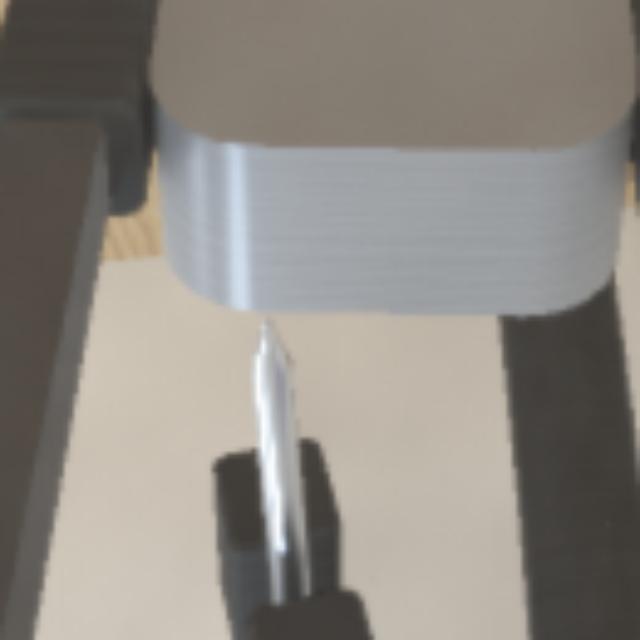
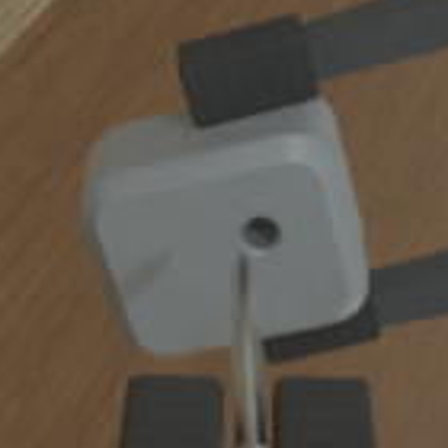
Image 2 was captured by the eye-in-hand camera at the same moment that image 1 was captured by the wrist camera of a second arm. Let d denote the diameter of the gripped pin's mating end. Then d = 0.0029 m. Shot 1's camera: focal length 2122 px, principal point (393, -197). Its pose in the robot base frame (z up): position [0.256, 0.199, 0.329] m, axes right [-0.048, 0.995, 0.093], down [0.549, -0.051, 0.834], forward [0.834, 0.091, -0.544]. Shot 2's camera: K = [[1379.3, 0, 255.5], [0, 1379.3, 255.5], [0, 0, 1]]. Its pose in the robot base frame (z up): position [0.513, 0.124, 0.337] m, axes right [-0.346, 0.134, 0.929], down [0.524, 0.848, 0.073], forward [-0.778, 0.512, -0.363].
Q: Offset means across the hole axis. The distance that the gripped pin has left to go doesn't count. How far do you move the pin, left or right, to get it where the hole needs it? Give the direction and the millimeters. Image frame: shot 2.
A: 2.1 mm right
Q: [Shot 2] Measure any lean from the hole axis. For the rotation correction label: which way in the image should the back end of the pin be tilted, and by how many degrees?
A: Left, 2.2°
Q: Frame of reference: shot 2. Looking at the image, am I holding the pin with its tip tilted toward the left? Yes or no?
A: Yes
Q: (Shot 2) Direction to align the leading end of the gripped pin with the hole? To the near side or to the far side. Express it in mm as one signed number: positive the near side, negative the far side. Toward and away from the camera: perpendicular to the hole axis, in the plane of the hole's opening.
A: -5.4
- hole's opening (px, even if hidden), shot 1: (352, 197)
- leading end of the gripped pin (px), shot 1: (267, 320)
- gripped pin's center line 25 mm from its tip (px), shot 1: (288, 552)
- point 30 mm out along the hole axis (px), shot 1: (352, 489)
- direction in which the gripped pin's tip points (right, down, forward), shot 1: [-0.03, -0.82, -0.57]
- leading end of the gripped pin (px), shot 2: (241, 251)
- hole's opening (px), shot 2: (260, 235)
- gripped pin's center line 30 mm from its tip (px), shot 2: (250, 427)
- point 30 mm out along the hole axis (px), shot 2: (260, 384)
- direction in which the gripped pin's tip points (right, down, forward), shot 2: [-0.03, -0.54, 0.84]
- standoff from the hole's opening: 12.7 mm
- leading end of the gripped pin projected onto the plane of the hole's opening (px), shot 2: (242, 196)
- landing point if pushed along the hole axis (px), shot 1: (262, 188)
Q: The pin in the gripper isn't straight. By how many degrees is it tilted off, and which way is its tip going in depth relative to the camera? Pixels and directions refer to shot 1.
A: 1.7°, tip away from the camera
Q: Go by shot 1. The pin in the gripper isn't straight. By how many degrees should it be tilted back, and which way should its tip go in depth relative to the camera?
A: 1.7°, tip toward the camera
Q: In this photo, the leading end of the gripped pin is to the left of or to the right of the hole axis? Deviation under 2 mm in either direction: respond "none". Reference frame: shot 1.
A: left
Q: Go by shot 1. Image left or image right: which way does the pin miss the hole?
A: Image left
